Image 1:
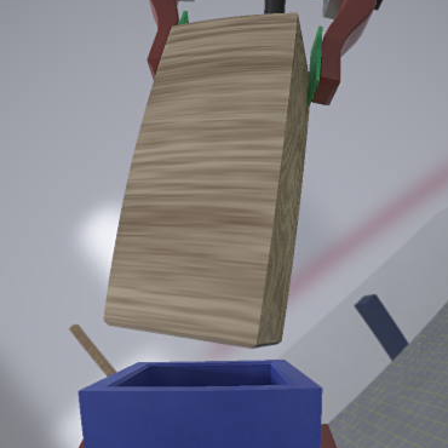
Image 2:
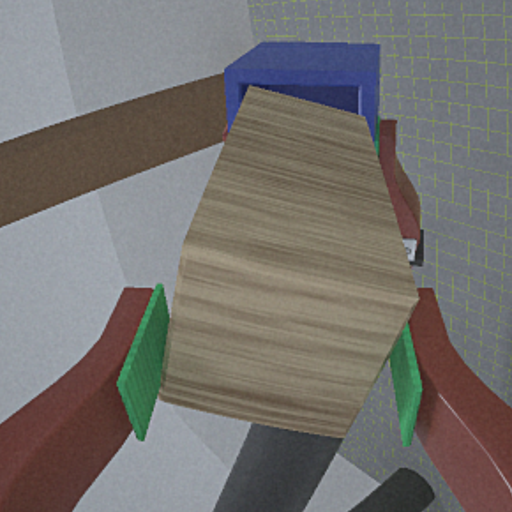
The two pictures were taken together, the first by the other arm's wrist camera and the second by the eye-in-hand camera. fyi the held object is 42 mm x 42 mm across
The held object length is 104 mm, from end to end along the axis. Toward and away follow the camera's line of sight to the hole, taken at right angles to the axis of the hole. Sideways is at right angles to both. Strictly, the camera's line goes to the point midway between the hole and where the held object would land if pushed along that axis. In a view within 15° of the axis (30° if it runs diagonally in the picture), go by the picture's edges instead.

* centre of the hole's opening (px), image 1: (205, 372)
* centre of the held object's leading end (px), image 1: (202, 335)
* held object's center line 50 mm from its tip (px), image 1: (226, 177)
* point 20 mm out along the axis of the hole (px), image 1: (203, 305)
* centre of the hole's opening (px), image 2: (299, 142)
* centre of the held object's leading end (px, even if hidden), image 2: (292, 153)
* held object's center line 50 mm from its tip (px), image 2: (286, 221)
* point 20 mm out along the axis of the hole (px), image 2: (289, 162)
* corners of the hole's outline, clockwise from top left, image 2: (240, 84), (358, 87), (356, 197), (246, 190)
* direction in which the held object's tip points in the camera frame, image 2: [0.02, -0.42, 0.91]
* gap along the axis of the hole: 10.9 mm
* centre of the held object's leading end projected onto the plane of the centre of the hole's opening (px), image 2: (297, 142)
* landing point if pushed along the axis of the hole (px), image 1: (203, 372)
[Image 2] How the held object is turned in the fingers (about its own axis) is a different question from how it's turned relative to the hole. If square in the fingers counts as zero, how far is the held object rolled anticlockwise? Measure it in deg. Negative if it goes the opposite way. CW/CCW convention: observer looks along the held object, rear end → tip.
-16
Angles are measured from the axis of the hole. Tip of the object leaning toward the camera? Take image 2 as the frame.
No
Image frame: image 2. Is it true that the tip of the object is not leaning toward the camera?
Yes
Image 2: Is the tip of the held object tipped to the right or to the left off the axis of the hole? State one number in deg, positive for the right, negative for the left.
-8
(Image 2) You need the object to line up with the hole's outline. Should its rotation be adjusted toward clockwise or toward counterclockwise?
It should be adjusted toward counterclockwise.
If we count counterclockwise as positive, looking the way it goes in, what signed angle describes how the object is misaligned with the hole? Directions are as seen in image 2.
-16°
